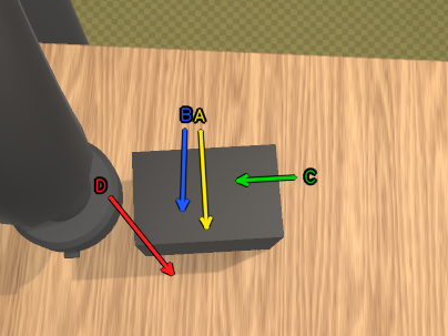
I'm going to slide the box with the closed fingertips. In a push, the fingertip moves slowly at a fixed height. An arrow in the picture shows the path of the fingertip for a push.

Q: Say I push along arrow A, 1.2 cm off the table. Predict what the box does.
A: It slides along with almost no turn.
